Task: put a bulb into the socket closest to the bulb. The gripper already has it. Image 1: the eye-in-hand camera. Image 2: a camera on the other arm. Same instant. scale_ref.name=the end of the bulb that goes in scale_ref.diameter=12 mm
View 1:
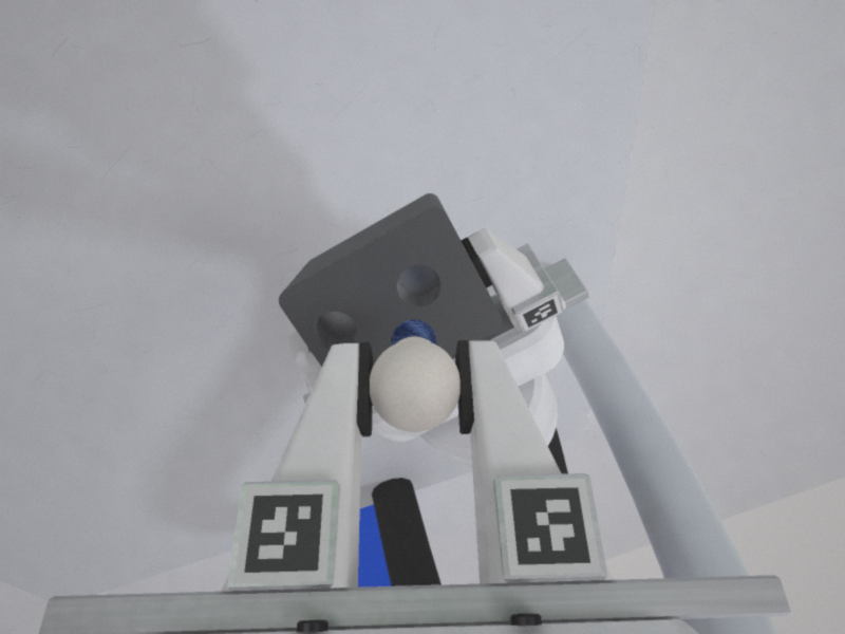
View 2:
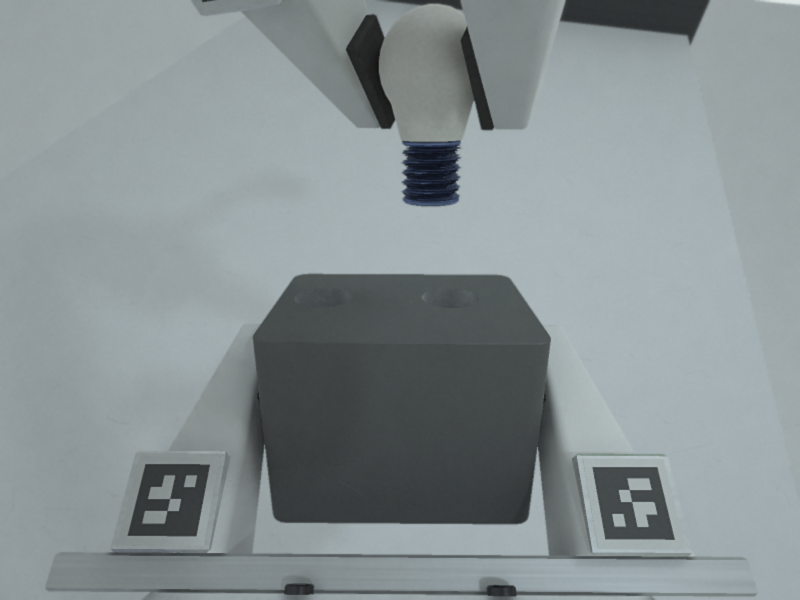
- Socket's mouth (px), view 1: (419, 286)
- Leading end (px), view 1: (413, 339)
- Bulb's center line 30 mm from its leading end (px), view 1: (415, 397)
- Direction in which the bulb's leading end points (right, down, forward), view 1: [-0.03, -0.36, 0.93]
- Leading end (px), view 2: (430, 201)
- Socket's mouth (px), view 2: (450, 297)
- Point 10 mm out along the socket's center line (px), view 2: (452, 256)
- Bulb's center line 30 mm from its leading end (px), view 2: (432, 34)
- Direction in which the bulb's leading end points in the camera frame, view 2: [0.01, 0.93, 0.38]
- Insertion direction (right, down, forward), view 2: [0.00, 0.94, 0.35]
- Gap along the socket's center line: 23.2 mm
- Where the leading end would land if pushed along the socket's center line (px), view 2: (427, 307)
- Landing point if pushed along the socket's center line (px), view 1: (413, 311)
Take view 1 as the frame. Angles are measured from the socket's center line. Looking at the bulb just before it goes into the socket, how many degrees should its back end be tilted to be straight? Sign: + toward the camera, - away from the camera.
+2°
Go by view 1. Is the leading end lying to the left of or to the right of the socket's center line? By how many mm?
Left, 2.1 mm
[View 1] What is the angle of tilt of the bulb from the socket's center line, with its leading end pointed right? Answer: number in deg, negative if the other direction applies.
0
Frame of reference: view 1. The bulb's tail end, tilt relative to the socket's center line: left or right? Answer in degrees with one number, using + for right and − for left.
0
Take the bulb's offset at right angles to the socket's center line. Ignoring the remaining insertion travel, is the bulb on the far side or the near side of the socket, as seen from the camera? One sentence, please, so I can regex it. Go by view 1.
It is on the far side.
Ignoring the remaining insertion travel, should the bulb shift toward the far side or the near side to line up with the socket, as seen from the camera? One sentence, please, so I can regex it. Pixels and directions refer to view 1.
It should shift toward the near side.
